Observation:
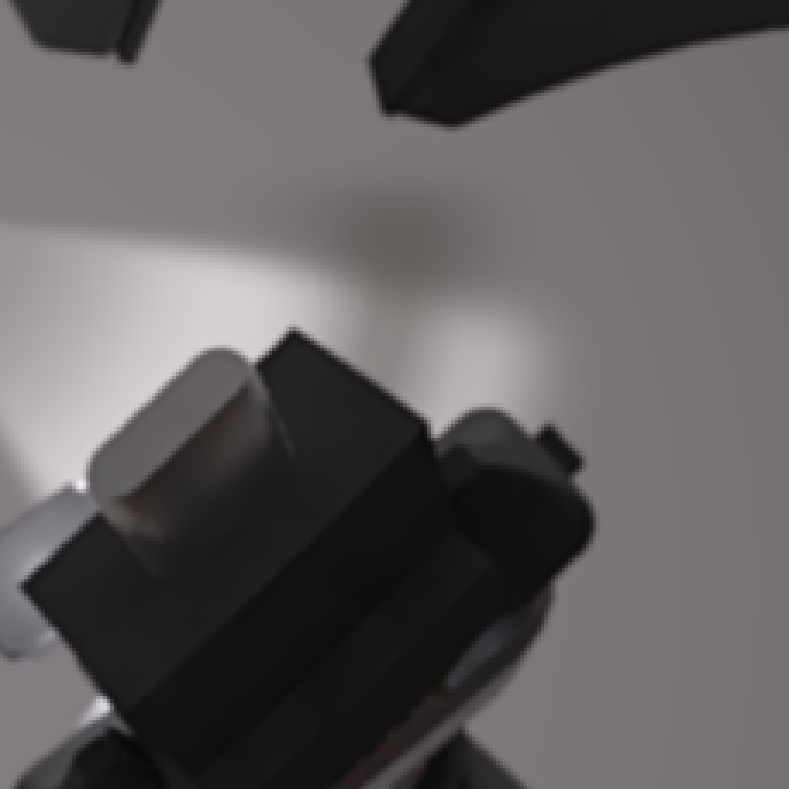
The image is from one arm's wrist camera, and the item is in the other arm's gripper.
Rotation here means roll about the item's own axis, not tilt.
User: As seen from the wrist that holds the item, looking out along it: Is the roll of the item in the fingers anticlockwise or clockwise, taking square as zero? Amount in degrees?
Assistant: Clockwise, 6°
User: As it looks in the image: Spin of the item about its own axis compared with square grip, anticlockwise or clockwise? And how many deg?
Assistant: Anticlockwise, 6°
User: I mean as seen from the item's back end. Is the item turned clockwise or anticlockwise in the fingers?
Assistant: Clockwise
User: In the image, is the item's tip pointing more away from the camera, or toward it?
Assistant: Toward
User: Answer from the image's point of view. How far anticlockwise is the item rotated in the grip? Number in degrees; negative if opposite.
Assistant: +6
